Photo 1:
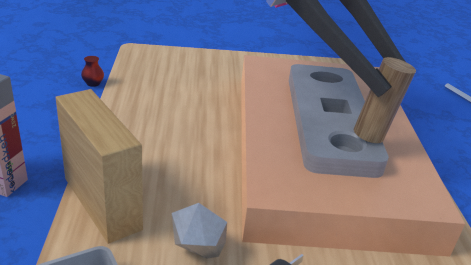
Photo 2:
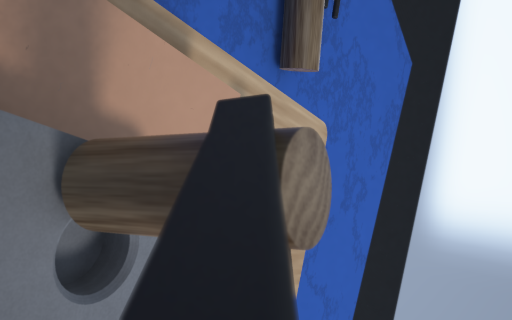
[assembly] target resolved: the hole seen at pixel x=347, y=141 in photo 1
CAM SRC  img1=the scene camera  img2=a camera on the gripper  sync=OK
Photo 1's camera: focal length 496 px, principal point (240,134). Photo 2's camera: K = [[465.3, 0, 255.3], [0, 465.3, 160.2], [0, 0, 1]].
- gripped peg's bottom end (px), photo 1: (368,134)
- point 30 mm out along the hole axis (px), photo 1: (356,107)
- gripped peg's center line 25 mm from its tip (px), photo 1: (380,107)
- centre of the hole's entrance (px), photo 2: (100,251)
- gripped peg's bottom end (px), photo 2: (101,184)
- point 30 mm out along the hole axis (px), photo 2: (181,278)
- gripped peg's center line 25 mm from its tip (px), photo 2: (173,185)
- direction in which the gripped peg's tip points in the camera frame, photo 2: [-0.86, 0.02, 0.51]
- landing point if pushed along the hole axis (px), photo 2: (94,183)
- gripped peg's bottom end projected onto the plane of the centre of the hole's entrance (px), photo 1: (367,136)
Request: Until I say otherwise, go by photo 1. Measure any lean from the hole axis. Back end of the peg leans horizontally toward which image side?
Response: Right
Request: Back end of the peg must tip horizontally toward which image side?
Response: Left
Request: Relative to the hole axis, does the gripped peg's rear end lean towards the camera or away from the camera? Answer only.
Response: away
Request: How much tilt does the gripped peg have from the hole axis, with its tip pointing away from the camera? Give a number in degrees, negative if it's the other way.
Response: -3
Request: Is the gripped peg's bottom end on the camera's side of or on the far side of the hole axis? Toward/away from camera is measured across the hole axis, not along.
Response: far side
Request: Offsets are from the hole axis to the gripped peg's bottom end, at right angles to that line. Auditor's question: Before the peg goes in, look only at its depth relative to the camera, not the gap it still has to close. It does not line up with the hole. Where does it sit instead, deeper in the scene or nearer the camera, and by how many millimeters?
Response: Deeper in the scene, 14 mm
